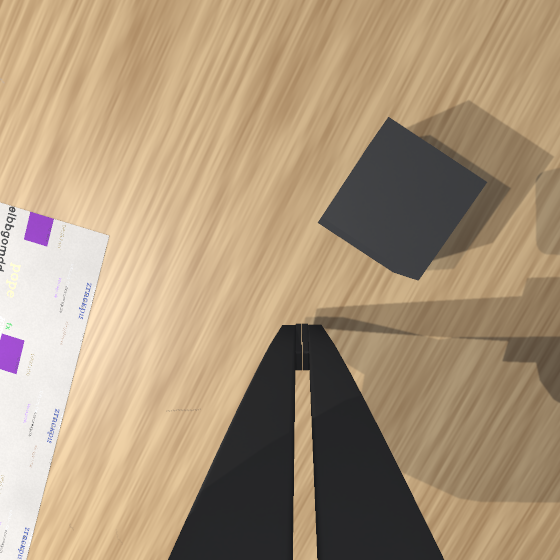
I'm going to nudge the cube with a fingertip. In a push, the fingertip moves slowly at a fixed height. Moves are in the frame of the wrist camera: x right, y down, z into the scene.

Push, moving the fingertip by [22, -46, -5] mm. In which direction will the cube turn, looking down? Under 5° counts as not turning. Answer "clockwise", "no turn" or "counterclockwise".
clockwise
